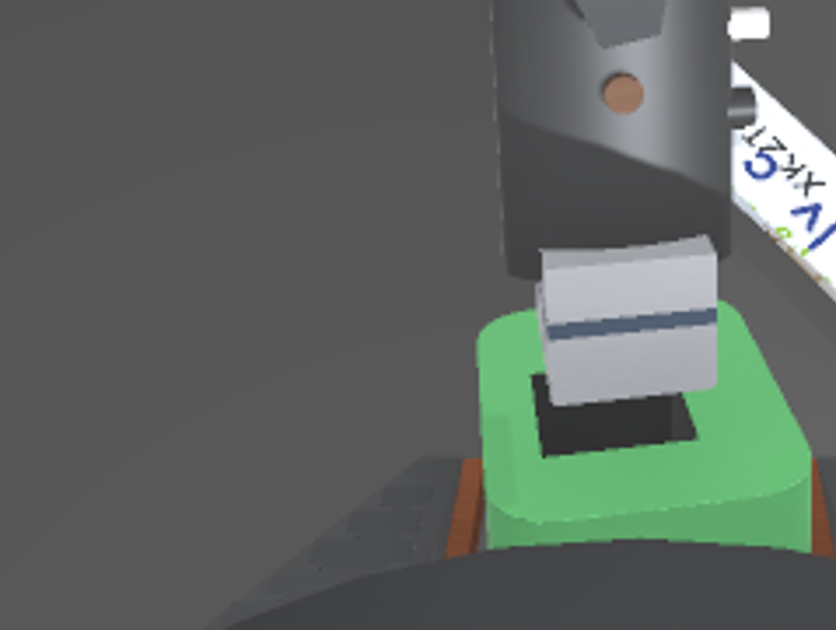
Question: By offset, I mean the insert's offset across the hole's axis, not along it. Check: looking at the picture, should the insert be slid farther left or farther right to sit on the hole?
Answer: Farther left
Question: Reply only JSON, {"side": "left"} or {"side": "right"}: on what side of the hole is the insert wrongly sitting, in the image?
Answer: {"side": "right"}
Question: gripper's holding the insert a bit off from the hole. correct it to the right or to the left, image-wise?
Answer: to the left
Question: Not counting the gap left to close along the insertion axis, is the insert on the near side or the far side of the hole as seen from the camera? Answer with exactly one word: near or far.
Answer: near
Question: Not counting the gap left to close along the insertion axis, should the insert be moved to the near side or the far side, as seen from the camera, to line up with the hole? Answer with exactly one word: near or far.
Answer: far
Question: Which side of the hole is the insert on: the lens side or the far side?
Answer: the lens side
